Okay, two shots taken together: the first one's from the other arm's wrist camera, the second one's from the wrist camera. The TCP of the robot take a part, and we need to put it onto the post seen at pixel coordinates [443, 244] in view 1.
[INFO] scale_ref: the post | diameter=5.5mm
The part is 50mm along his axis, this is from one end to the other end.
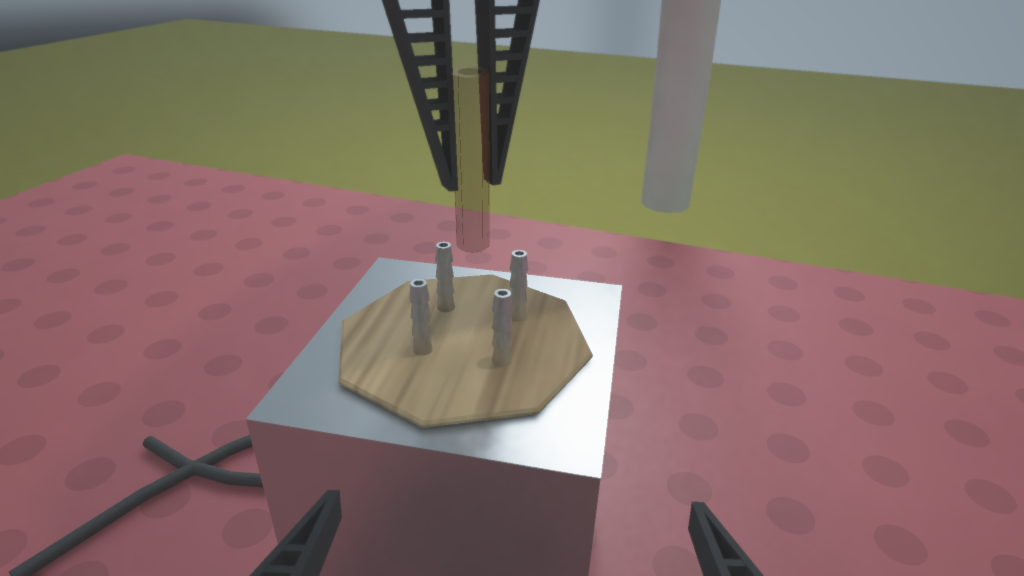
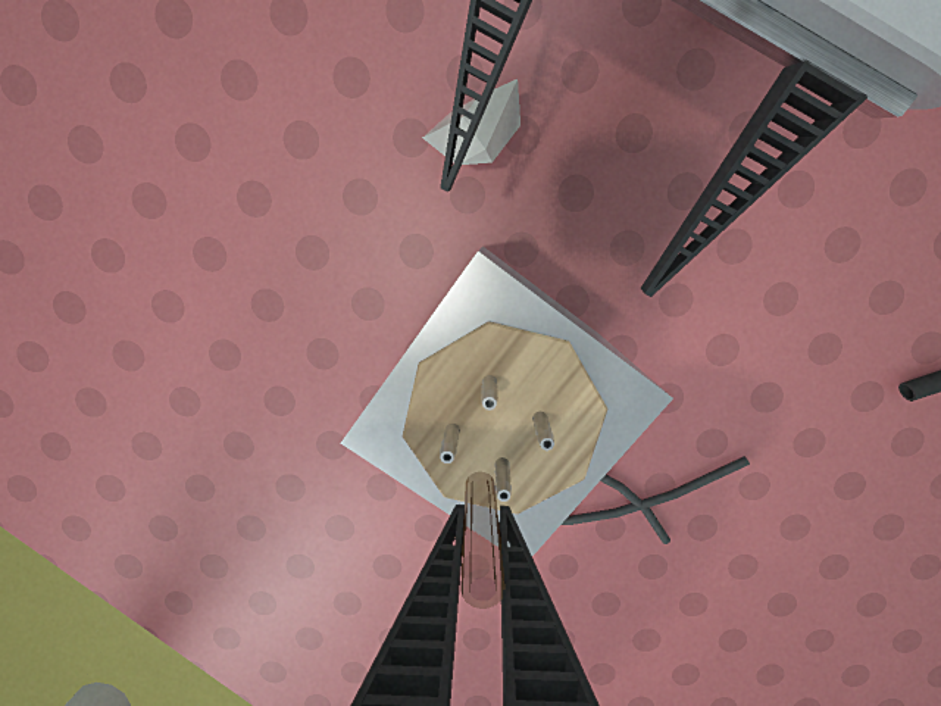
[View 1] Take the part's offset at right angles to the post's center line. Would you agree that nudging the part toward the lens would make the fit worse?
Yes

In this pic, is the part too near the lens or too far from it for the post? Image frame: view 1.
Too near

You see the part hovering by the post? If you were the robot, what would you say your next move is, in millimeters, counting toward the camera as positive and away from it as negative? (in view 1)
-1.2 mm

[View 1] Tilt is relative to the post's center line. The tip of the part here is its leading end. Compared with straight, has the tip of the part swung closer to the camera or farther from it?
farther

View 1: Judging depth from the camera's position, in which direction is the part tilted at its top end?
Toward the camera's position

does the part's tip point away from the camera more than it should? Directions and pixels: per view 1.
yes

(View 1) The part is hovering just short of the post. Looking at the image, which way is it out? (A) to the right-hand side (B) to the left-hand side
A

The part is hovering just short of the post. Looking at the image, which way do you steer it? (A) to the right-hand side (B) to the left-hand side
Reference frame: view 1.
B
